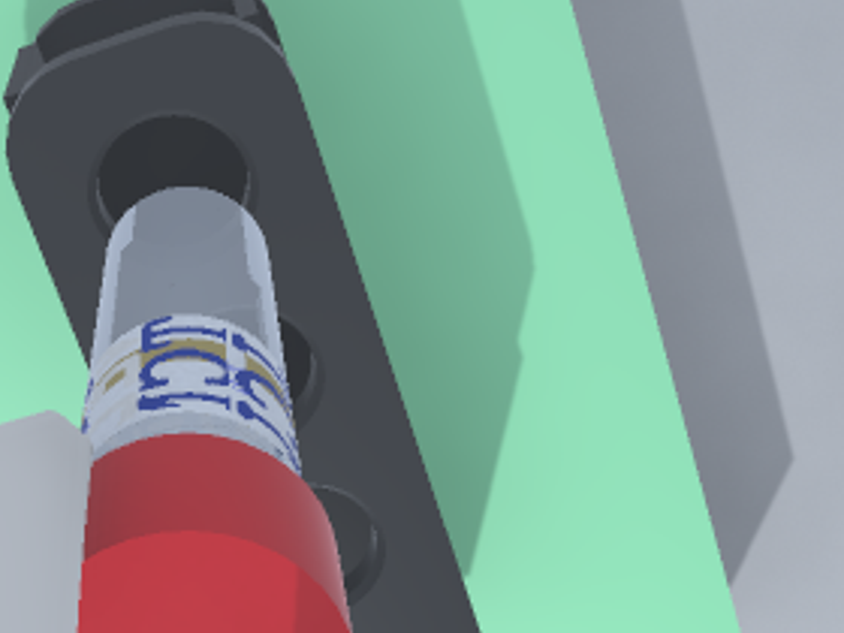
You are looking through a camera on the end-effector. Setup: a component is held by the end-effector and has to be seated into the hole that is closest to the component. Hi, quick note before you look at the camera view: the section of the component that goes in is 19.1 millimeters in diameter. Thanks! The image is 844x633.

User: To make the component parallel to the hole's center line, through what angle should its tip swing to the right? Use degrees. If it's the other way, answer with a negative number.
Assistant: -2
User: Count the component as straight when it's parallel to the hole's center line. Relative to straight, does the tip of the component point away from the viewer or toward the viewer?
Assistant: away
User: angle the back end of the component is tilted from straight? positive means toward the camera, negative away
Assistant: +2°
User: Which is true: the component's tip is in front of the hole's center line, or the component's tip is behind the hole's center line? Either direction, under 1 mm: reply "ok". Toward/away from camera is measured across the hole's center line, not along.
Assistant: in front
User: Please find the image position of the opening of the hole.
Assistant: (173, 191)
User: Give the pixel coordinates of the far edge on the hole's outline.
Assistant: (178, 261)
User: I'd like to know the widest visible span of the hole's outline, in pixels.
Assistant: 154
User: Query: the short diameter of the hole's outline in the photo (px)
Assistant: 142
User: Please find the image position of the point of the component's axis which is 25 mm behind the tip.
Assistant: (187, 360)
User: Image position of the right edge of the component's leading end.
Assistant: (259, 255)
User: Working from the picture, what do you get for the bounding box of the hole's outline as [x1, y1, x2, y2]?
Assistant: [96, 118, 249, 261]
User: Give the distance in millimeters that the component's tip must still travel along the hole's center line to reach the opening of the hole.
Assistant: 30.6 mm
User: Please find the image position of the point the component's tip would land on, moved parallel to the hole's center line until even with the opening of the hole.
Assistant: (180, 165)
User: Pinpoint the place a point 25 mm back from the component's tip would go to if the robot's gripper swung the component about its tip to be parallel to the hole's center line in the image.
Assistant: (195, 367)
